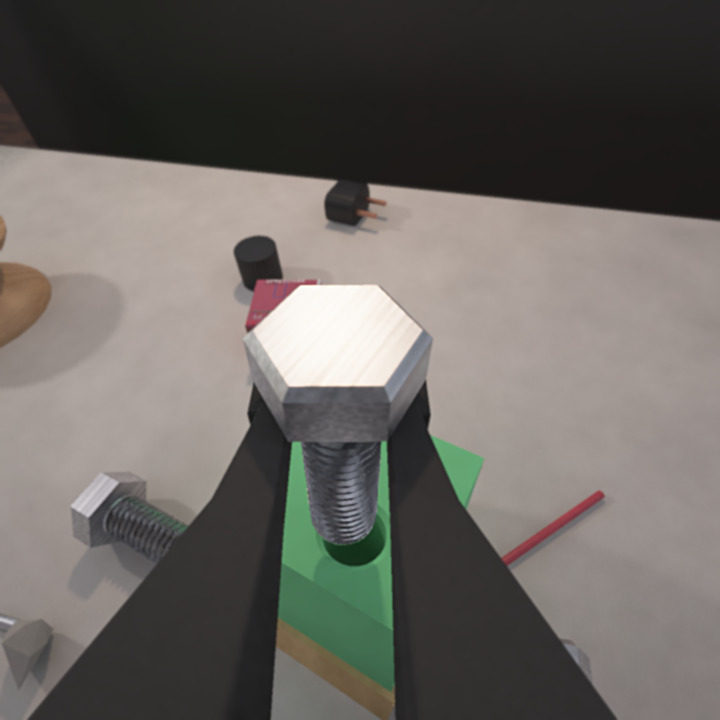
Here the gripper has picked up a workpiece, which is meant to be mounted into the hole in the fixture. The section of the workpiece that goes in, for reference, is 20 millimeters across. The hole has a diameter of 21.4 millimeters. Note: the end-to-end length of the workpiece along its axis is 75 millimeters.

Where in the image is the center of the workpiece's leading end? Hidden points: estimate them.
(343, 514)
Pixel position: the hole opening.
(354, 531)
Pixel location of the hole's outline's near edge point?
(354, 563)
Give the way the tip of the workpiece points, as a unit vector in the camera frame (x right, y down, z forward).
[0.00, 0.69, 0.72]
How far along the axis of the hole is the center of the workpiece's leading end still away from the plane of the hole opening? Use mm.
14.9 mm
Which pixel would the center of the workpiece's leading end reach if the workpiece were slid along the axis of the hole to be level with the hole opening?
(343, 537)
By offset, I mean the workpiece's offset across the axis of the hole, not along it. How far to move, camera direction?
2.0 mm away from the camera.
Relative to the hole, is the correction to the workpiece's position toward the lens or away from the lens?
Away from the lens
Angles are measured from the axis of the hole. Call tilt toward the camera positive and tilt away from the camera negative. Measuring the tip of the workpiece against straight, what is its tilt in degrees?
-3°
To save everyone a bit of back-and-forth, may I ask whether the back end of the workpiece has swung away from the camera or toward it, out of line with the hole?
Toward
